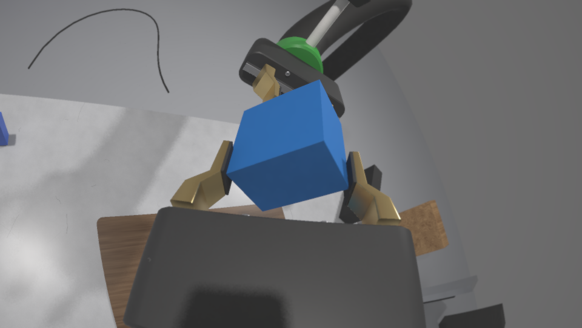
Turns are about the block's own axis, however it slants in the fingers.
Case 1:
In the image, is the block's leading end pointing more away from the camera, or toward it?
away
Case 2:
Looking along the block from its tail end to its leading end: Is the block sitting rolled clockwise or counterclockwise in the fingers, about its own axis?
counterclockwise
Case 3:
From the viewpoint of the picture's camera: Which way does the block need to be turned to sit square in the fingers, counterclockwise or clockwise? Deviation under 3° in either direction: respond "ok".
clockwise
